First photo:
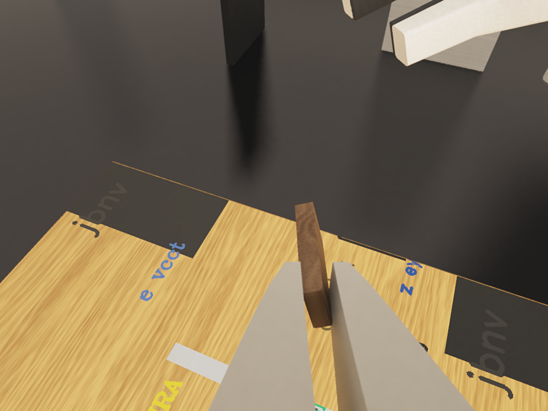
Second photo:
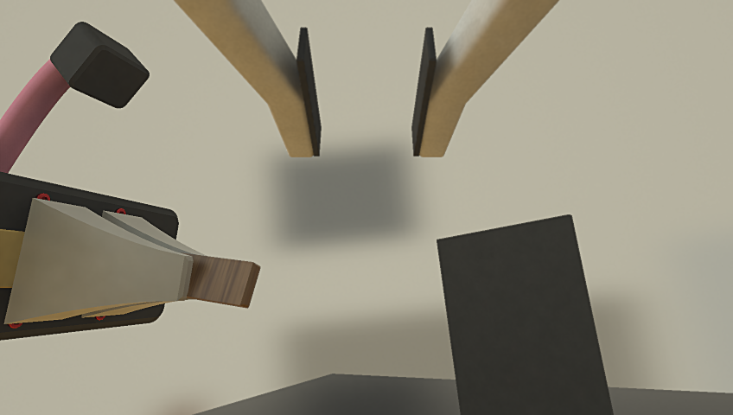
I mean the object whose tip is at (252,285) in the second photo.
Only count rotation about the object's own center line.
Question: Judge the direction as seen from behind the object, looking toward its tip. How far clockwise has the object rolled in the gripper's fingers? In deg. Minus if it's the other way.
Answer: -15

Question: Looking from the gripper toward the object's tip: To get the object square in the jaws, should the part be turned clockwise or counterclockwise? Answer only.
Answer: clockwise
